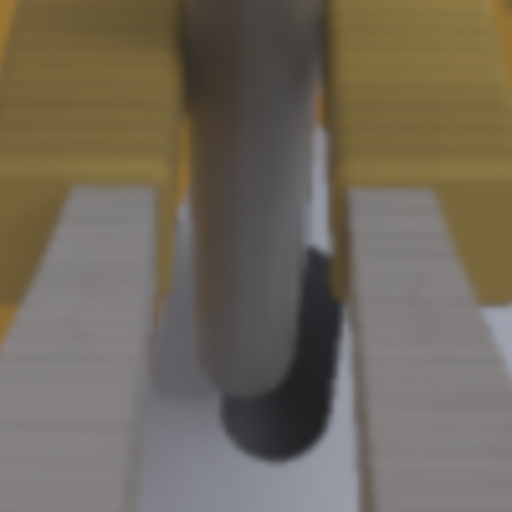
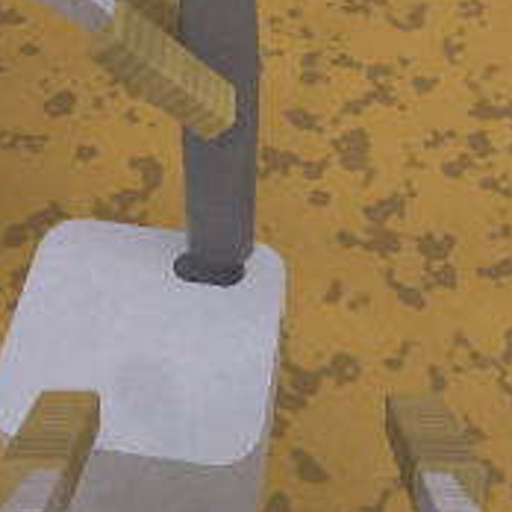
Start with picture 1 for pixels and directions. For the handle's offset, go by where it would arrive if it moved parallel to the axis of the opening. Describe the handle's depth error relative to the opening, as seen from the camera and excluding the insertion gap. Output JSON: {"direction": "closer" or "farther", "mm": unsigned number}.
{"direction": "farther", "mm": 2.5}
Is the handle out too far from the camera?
Yes
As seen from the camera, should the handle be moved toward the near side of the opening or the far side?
near
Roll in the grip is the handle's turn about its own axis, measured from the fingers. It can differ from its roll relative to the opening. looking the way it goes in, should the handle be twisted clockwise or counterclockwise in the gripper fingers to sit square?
counterclockwise
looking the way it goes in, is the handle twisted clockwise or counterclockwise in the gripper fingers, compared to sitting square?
clockwise
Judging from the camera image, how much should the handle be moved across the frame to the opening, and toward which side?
2.3 mm toward the right
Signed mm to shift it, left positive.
-2.3 mm
